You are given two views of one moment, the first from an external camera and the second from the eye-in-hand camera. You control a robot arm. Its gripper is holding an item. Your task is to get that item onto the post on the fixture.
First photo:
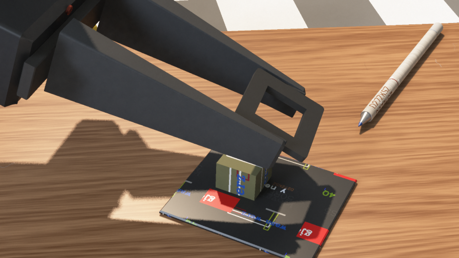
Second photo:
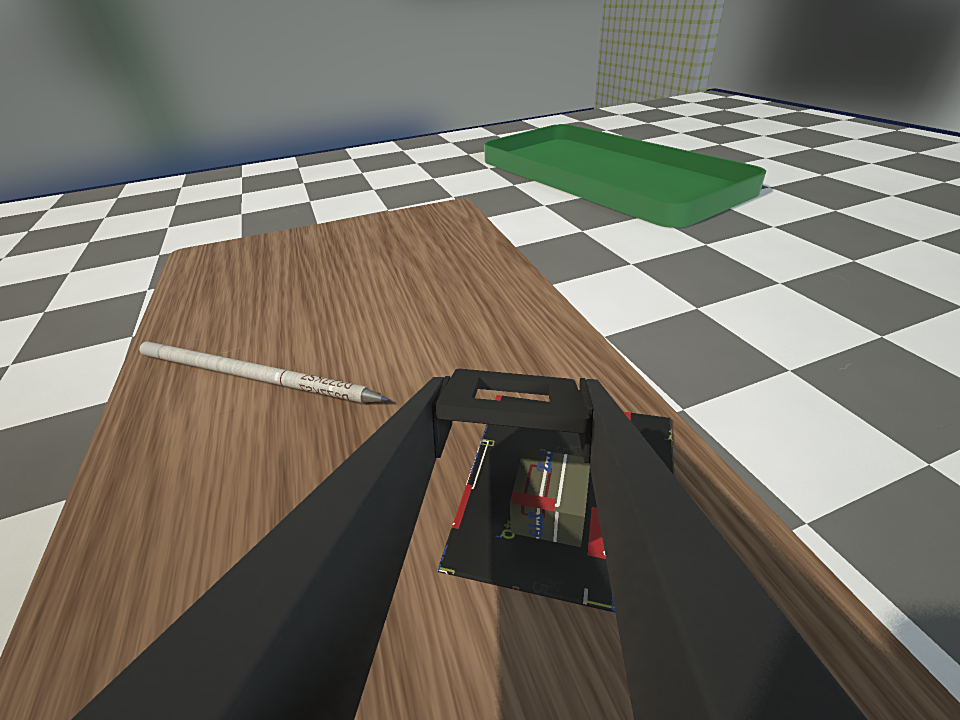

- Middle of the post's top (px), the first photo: (245, 157)
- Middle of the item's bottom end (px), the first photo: (277, 116)
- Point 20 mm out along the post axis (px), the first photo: (247, 126)
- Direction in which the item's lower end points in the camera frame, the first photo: [-0.42, 0.59, 0.69]
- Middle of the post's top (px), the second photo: (551, 479)
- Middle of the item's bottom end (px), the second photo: (512, 403)
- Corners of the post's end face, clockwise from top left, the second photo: (523, 447), (590, 458), (584, 516), (509, 502)
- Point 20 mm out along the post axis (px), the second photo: (554, 436)
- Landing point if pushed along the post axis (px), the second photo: (513, 447)
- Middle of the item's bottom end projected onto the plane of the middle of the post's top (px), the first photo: (274, 148)
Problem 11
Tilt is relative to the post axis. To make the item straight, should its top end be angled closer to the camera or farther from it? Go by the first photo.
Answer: It should be angled farther from the camera.
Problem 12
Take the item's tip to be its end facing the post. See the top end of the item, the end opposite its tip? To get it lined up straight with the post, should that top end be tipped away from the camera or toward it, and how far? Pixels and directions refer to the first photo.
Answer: Away from the camera, 11 degrees.
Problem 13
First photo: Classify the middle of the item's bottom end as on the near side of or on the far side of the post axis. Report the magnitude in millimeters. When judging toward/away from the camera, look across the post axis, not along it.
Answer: Far side, 10 mm
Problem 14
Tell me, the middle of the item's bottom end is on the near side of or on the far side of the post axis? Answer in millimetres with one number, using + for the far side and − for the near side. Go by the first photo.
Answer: 10
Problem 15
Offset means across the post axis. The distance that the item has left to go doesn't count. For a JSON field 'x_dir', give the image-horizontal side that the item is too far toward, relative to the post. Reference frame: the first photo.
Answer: right
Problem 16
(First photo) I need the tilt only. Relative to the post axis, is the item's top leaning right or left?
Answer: Right
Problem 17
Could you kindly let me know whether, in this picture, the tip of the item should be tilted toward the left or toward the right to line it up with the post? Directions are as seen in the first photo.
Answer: The tip should be tilted toward the right.
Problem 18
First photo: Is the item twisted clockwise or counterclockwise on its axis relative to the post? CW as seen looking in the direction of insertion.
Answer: Counterclockwise
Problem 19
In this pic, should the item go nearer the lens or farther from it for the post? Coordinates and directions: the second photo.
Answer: Nearer
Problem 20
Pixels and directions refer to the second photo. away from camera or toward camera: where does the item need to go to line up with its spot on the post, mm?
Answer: toward camera, 13 mm
